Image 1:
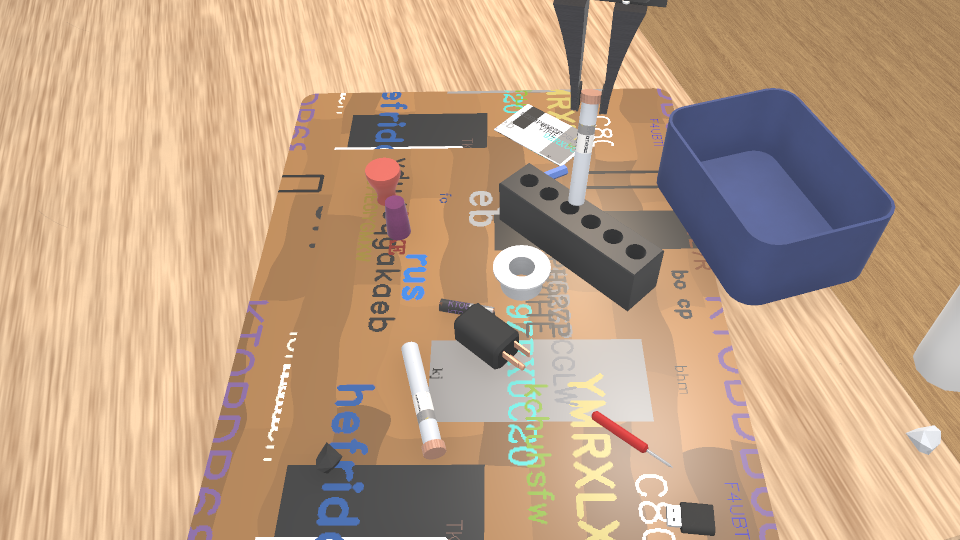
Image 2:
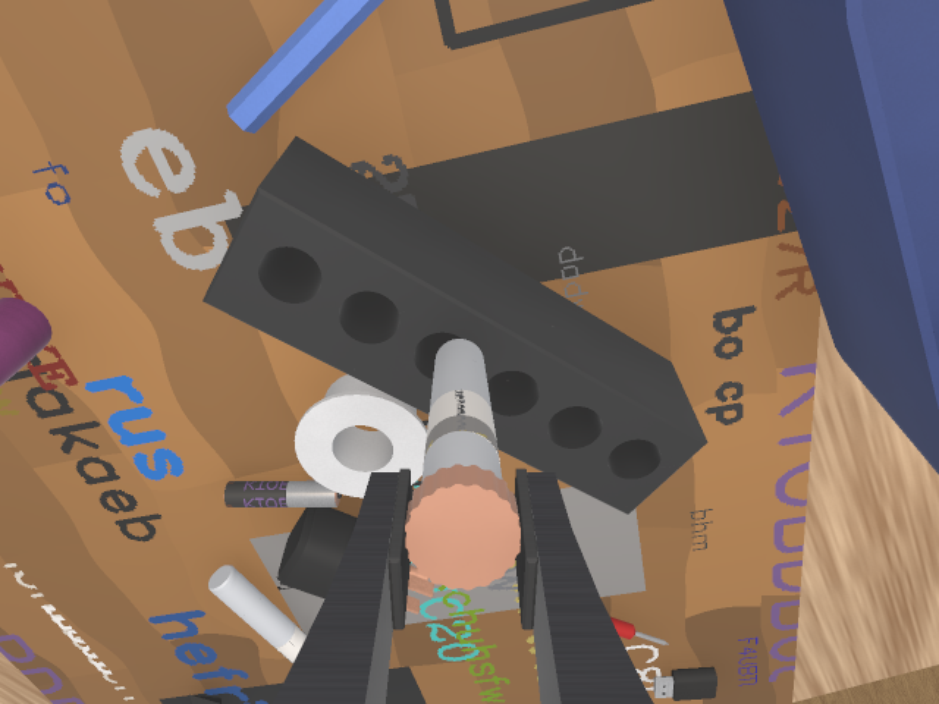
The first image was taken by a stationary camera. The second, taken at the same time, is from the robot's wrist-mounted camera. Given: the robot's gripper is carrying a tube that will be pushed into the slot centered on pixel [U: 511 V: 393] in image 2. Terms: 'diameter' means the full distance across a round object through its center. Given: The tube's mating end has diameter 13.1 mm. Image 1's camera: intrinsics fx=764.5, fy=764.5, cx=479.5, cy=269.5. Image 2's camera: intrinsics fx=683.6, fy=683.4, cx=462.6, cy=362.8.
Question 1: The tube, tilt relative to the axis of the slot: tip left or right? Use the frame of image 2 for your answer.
Left
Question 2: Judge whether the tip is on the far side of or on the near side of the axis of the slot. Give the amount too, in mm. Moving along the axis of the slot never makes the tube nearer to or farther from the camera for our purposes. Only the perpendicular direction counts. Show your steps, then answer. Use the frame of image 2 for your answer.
Image 2: tip at (459, 361), slot at (511, 393)
Image 1: tip at (576, 202), slot at (590, 221)
Let g be the gap along the axis, d the offset away from image 2's camera, and s the offset to the right in image 2
s ≈ -14.0 mm
In image 2 it looks -9.9 mm out along the axis: 0.59 g + 0.8 d + 0.05 s = -9.9
In image 1 it looks 14.3 mm out along the axis: 0.7 g - 0.72 d = 14.3
Solving: g = 4.9 mm, d = -15.1 mm
So: 15.1 mm to the near side
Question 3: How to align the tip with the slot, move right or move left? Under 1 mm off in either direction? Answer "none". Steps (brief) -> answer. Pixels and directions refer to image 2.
Tip at (459, 361), slot at (511, 393)
Gap along the axis ≈ 4.9 mm
Pushed straight in, it lands at (459, 351)
Its miss has a component of 49.7 px left
Scale that way ≈ 3.56 px/mm
Offset = 49.7 / 3.56 = 14.0 mm
So: Right
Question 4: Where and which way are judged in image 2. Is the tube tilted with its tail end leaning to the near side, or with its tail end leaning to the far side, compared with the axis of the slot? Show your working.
If it were straight, the tube would be seen about 34° from end-on
It's seen about 15° from end-on
Its tail end leans 34 - 15 = 19° to the near side, so its tip points to the far side
So: Near side
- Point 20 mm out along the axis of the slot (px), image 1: (593, 204)
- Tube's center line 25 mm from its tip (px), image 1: (580, 174)
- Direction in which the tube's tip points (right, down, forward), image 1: [-0.06, 0.85, 0.53]
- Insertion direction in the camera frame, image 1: [0.03, 0.65, 0.76]
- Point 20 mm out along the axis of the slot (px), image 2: (515, 439)
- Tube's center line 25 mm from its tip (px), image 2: (460, 389)
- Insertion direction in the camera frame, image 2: [0.00, -0.56, 0.83]
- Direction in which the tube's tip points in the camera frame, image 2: [-0.01, -0.26, 0.96]
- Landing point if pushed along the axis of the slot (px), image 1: (575, 206)
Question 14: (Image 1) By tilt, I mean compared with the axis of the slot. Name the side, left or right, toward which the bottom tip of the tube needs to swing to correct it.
right
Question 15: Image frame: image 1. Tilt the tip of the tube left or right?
Right
